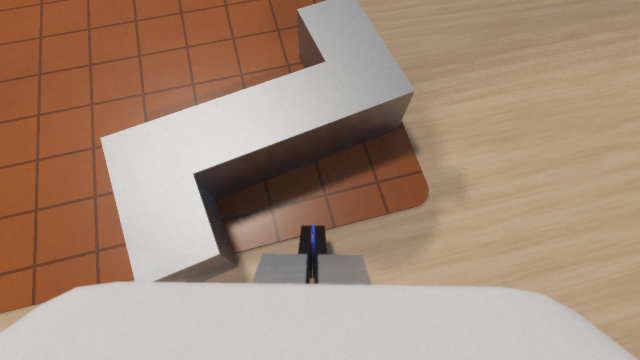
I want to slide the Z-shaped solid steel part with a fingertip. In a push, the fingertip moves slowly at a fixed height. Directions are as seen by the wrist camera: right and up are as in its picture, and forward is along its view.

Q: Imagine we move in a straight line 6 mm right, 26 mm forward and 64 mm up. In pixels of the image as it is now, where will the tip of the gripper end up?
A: [325, 106]

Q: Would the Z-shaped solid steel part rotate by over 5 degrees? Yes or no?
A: Yes
